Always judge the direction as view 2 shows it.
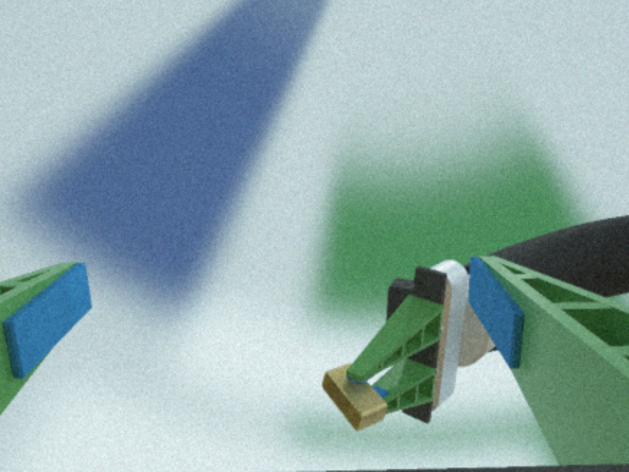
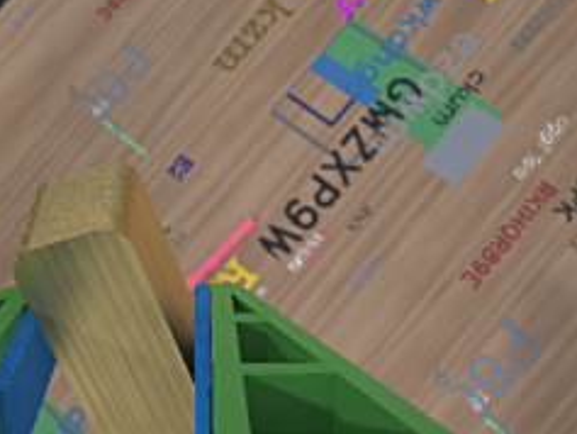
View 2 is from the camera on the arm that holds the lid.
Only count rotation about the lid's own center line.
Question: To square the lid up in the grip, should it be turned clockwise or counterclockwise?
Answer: Clockwise
